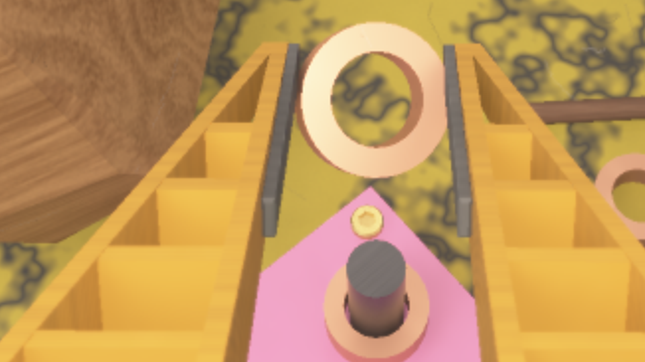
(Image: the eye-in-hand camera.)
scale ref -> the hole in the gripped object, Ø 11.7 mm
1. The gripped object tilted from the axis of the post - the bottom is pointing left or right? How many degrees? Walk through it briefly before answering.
Bottom at (366, 99)
10 mm back along its center line: (385, 99)
If it were straight, that would be at (365, 58)
The difference has a component of 18.7 px right
At about 8.37 px/mm, that's 18.7 / 8.37 = 2.2 mm
Its upper end leans asin(2.2 / 10) = 13° that way, so its bottom points left
So: left, 13°

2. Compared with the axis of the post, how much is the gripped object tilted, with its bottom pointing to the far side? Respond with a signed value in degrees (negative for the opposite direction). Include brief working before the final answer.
Bottom at (366, 99)
10 mm back along its center line: (385, 99)
If it were straight, that would be at (365, 58)
The difference has a component of 35.0 px to the near side
At about 7.29 px/mm, that's 35.0 / 7.29 = 4.8 mm
Its upper end leans asin(4.8 / 10) = 29° that way, so its bottom points to the far side
So: +29

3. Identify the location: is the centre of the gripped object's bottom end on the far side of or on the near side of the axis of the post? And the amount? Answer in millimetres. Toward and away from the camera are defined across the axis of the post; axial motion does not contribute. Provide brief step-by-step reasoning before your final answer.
Bottom at (366, 99), post at (376, 268)
Gap along the axis ≈ 61.5 mm
Pushed straight on, it lands at (370, 285)
Its miss has a component of 16.7 px to the near side
Scale that way ≈ 5.86 px/mm
Offset = 16.7 / 5.86 = 2.8 mm
So: near side, 2.8 mm

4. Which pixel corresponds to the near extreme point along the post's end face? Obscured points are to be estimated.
(376, 297)

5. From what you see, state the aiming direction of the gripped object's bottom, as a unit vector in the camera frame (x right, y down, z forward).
[-0.24, 0.16, 0.96]

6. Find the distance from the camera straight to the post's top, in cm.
21.6 cm
